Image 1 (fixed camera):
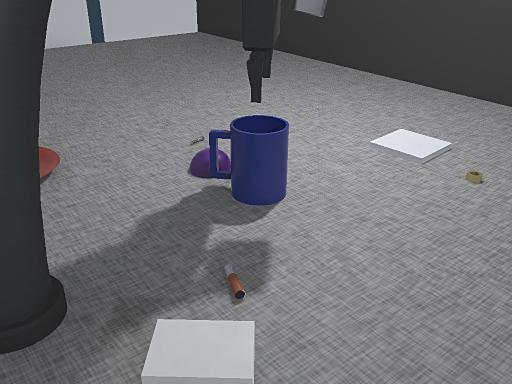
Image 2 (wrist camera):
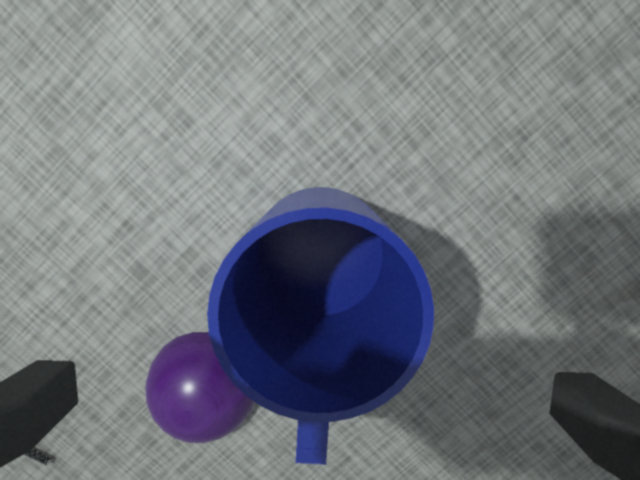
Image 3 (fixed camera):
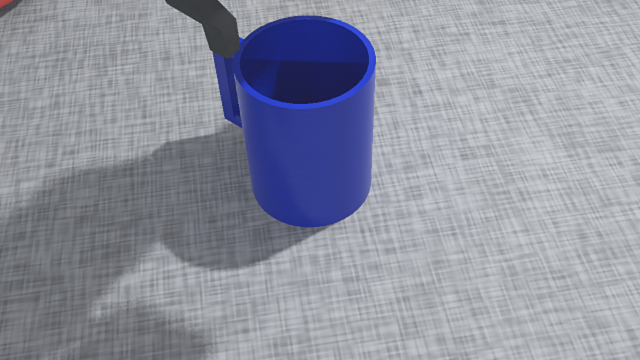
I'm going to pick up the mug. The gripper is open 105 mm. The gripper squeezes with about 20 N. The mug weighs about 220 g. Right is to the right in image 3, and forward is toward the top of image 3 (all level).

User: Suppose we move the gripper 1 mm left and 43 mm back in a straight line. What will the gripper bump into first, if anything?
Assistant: Nothing
